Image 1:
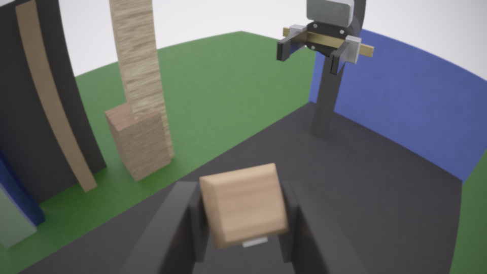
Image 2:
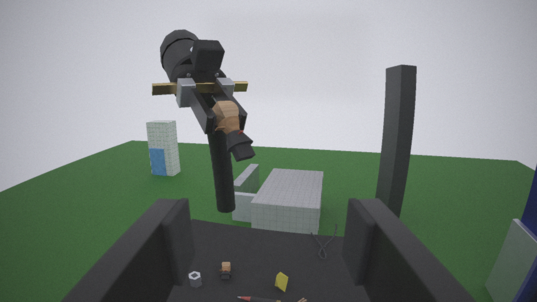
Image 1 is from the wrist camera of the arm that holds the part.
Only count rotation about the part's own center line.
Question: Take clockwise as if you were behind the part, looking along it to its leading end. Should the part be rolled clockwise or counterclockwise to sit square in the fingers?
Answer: clockwise
